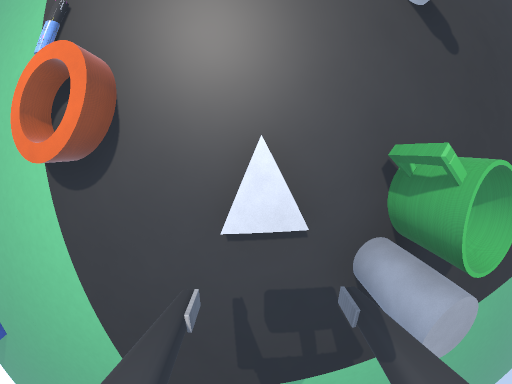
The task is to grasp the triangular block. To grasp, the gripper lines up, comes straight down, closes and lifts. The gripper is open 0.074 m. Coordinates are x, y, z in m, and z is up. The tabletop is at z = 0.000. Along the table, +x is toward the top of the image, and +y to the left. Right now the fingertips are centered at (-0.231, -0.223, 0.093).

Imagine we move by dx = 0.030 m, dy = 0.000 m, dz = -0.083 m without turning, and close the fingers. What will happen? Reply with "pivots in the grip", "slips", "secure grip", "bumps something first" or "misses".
secure grip

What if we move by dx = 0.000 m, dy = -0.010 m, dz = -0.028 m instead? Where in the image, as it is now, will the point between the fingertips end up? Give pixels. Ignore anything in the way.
(284, 273)

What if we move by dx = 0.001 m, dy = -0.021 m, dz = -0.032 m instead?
(300, 269)

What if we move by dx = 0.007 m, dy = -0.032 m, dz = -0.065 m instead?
(305, 241)

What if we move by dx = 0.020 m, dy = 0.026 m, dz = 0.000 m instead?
(217, 263)

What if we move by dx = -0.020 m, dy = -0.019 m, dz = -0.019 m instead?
(298, 306)

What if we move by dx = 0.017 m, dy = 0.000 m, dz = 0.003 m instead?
(272, 273)
